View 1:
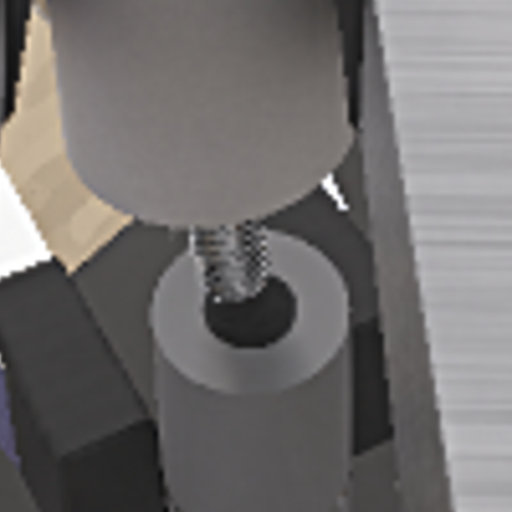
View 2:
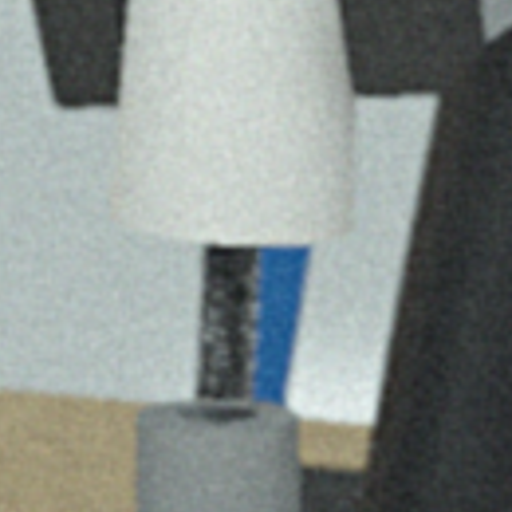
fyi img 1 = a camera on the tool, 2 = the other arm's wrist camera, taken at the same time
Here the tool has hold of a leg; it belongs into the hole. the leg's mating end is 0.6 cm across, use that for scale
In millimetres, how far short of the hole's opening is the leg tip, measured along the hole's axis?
2 mm
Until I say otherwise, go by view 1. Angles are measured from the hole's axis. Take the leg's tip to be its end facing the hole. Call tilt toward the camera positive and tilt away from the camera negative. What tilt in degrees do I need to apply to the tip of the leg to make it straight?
-3.0°
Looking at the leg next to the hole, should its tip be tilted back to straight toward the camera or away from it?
Its tip should be tilted back away from the camera.
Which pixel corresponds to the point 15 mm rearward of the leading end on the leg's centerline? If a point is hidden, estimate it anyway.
(213, 133)
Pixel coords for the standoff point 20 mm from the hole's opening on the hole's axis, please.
(243, 129)
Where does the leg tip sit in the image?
(233, 274)
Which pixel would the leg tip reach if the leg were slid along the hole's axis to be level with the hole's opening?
(233, 290)
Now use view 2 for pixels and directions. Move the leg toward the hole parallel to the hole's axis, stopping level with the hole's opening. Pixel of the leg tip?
(222, 419)
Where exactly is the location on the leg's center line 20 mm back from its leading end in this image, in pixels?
(234, 190)
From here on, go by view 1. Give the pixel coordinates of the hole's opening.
(250, 309)
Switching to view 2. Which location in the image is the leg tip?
(222, 399)
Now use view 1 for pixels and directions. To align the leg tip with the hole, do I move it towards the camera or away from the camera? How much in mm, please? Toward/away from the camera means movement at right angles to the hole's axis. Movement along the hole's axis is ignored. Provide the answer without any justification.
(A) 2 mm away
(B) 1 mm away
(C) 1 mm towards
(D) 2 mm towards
D
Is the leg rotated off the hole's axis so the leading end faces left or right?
Right
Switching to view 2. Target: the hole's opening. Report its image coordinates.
(218, 414)
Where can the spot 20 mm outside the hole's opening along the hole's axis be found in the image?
(221, 206)
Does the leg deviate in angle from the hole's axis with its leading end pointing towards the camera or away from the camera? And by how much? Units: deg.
4.3° away
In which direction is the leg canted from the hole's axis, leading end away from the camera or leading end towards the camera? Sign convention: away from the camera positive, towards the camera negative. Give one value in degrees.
4.3
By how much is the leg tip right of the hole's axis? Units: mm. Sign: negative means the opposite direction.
0
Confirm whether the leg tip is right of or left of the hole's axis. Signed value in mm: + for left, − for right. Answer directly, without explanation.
0
